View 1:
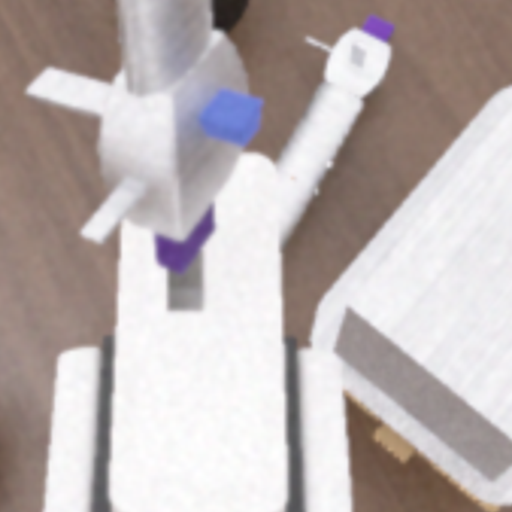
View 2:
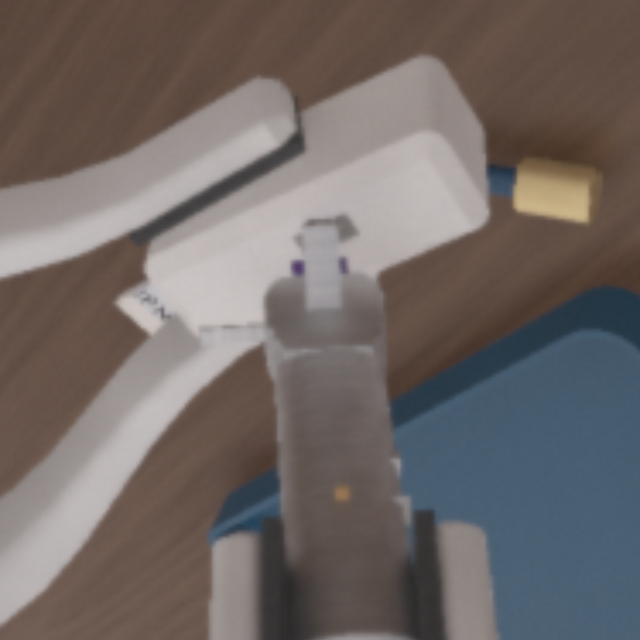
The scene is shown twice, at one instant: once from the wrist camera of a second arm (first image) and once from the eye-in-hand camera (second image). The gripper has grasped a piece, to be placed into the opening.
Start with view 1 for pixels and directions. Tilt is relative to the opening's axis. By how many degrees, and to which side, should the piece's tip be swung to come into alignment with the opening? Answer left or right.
3 degrees, left

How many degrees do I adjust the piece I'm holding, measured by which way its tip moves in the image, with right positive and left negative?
-3°

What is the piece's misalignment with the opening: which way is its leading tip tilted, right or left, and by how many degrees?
Right, 3 degrees

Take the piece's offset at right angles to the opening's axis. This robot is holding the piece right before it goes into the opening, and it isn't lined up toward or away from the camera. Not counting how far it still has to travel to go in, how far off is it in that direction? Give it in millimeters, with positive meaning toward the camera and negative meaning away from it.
+1 mm

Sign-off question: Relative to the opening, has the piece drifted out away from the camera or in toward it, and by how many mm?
In toward the camera, 1 mm

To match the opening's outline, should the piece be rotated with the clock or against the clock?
against

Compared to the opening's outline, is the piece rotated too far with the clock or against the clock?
with

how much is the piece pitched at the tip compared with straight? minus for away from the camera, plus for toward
+8°

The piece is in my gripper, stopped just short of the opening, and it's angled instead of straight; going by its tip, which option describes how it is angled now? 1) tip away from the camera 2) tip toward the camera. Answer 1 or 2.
2

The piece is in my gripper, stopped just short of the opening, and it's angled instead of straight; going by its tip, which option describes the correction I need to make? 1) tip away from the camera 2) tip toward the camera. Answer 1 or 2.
1
